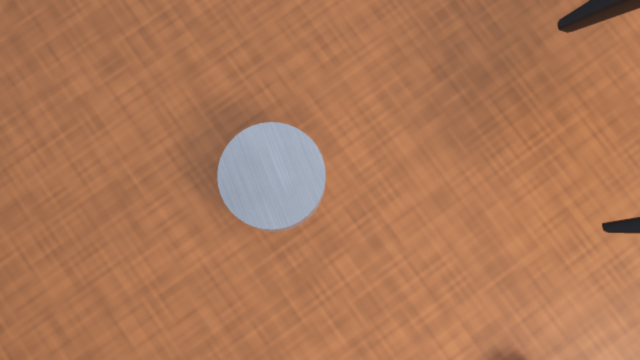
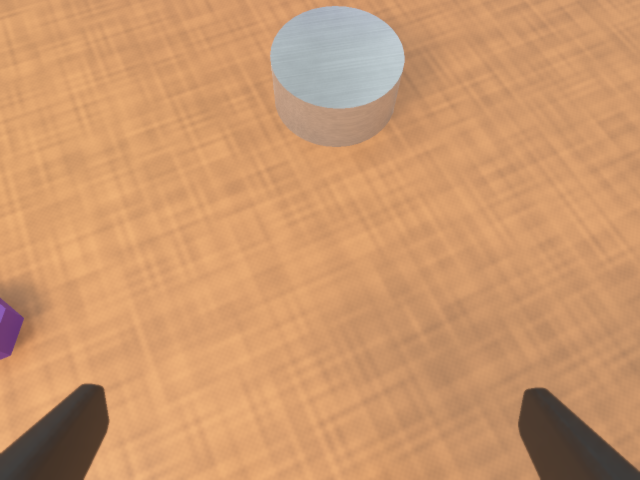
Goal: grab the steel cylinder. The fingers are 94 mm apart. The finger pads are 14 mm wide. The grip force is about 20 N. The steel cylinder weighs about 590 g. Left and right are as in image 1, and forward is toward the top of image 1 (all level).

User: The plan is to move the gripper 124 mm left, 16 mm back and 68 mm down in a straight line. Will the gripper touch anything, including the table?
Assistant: No.
